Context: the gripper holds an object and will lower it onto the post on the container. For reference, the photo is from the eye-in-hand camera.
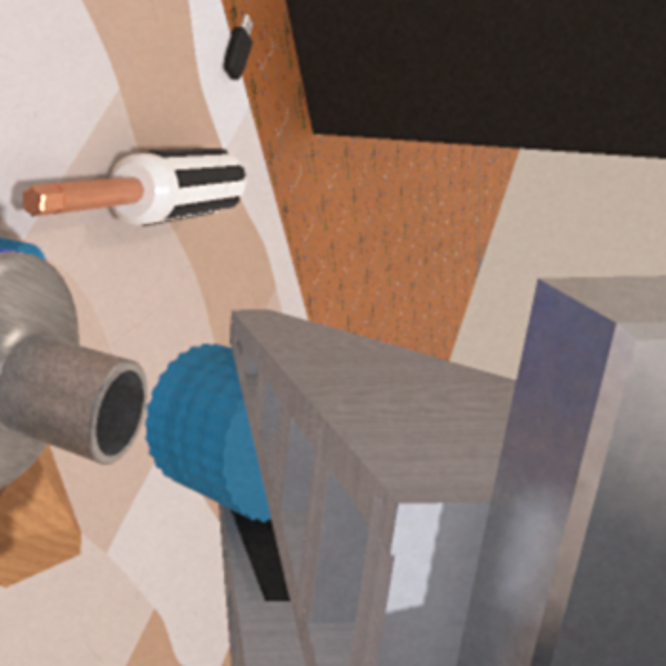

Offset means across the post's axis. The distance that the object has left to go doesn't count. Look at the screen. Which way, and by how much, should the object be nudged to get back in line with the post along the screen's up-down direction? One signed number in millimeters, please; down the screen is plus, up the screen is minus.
+3.7 mm

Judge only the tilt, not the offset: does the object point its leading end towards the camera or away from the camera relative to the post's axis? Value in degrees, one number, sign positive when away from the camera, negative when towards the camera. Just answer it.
21

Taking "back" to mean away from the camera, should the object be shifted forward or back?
forward

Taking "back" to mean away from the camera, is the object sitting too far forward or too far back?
too far back
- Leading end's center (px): (200, 413)
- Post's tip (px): (120, 413)
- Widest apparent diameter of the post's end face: 109 px
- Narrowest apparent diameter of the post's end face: 51 px
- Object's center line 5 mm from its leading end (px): (223, 422)
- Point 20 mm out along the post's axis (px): (235, 450)
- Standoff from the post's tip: 12.6 mm
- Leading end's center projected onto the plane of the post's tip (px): (131, 392)
